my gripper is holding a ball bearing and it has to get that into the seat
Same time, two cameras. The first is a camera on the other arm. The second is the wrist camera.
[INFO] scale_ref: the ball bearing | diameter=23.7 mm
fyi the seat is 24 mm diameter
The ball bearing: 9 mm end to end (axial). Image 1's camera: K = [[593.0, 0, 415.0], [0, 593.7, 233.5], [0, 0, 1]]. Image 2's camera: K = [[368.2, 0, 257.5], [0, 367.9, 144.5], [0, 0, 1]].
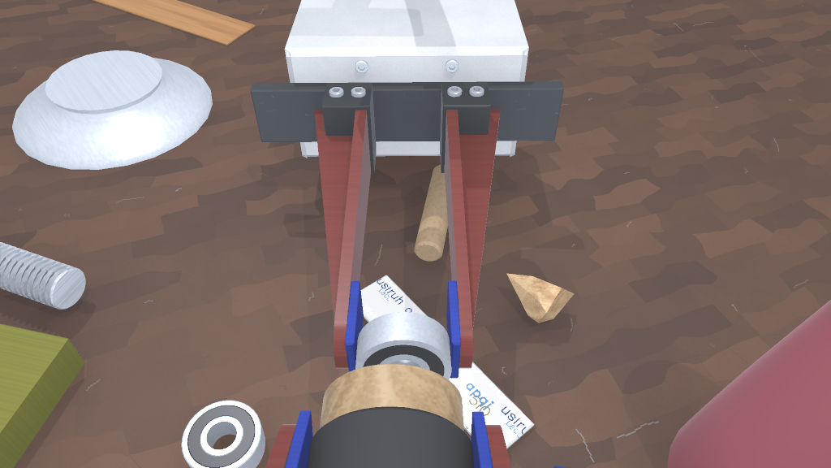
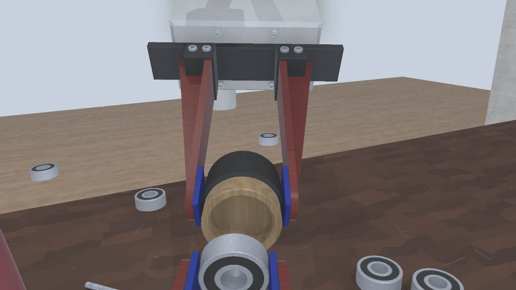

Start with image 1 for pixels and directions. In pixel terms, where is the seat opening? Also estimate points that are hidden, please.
(393, 402)
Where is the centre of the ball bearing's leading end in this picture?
(403, 371)
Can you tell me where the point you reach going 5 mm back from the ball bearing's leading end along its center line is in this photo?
(403, 355)
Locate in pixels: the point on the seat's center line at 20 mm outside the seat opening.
(395, 330)
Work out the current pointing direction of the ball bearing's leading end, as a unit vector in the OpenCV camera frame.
[0.01, 0.64, -0.77]
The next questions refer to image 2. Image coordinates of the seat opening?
(241, 224)
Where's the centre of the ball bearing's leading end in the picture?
(234, 260)
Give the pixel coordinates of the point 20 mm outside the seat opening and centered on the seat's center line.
(240, 259)
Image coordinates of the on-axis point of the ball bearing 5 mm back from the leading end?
(234, 270)
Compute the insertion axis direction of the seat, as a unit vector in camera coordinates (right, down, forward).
[-0.02, -0.37, 0.93]
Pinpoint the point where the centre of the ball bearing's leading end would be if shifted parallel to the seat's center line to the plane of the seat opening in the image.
(236, 238)
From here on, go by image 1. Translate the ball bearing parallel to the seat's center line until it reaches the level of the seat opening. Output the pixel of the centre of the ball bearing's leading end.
(402, 417)
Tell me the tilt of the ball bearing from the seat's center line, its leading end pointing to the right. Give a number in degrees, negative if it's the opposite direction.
1
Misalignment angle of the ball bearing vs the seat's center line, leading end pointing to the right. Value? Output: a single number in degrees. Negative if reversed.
1
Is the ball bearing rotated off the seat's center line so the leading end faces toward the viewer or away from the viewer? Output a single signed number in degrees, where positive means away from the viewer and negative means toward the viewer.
-4
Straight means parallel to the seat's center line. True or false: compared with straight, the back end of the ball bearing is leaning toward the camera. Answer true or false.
false
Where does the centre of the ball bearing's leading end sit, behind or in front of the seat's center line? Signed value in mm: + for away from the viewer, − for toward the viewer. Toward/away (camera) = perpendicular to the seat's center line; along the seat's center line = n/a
6.3
